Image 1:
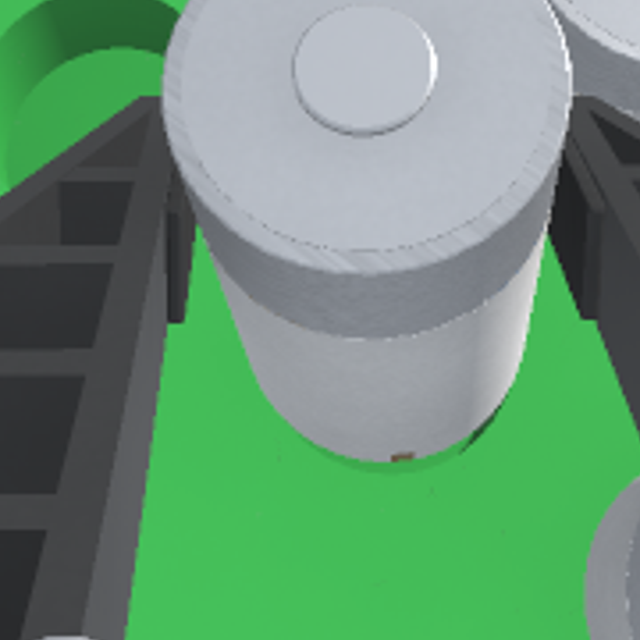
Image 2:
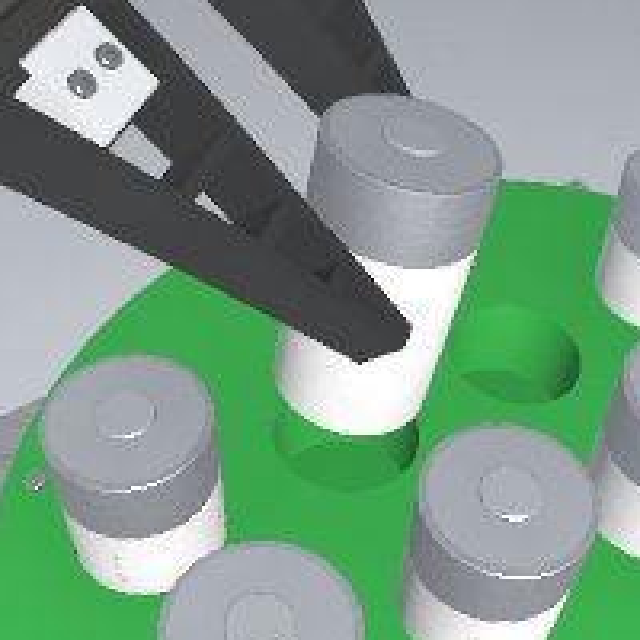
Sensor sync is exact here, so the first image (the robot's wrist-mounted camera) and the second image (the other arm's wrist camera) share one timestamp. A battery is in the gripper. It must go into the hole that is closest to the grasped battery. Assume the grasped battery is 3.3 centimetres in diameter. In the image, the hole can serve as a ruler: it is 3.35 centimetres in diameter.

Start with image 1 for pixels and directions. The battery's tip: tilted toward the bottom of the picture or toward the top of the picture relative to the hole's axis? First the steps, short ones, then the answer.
Tip at (383, 313)
50 mm back along its center line: (368, 130)
If it were straight, that would be at (426, 202)
The difference has a component of 72.8 px toward the top of the picture
At about 11.42 px/mm, that's 72.8 / 11.42 = 6.4 mm
Its tail end leans asin(6.4 / 50) = 7° that way, so its tip points toward the bottom of the picture
Final answer: down
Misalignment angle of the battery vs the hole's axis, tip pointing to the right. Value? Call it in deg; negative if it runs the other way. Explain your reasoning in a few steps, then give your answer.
Tip at (383, 313)
50 mm back along its center line: (368, 130)
If it were straight, that would be at (426, 202)
The difference has a component of 54.5 px to the left
At about 11.64 px/mm, that's 54.5 / 11.64 = 4.7 mm
Its tail end leans asin(4.7 / 50) = 5° that way, so its tip points to the right
Final answer: 5
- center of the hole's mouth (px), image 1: (387, 332)
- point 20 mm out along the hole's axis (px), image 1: (399, 302)
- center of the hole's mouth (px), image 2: (346, 432)
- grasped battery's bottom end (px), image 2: (349, 378)
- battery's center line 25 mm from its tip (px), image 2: (372, 291)
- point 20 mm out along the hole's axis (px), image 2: (350, 373)
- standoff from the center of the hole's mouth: 16.4 mm
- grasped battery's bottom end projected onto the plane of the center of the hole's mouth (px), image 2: (346, 426)
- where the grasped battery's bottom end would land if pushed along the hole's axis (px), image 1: (374, 338)
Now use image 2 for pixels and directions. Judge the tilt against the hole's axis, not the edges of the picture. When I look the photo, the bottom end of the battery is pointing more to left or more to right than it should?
left
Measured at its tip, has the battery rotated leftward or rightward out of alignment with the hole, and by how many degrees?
Leftward, 9°
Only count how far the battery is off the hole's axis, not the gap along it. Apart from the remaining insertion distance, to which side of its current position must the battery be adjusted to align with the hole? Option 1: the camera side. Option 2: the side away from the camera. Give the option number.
1
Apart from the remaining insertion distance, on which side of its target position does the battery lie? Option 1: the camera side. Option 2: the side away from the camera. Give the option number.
2
